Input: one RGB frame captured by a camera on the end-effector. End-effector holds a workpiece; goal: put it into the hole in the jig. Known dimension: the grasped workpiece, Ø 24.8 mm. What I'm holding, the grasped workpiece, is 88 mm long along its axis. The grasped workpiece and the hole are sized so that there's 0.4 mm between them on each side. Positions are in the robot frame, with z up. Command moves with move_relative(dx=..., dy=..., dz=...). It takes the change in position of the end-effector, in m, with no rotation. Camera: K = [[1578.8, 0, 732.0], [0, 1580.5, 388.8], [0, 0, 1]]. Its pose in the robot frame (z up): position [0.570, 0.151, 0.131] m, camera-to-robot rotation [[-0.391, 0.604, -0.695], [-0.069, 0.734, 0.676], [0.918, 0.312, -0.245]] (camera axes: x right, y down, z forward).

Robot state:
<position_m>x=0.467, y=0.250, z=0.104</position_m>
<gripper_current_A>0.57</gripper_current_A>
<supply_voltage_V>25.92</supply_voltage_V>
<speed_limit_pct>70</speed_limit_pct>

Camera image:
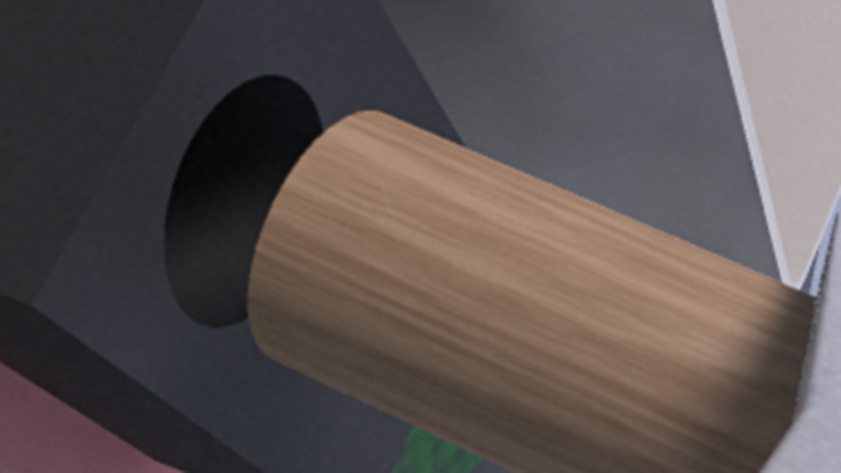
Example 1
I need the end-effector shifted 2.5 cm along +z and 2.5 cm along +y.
move_relative(dx=0.000, dy=0.025, dz=0.025)
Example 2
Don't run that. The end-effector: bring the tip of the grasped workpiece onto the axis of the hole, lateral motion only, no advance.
move_relative(dx=-0.004, dy=0.003, dz=0.000)
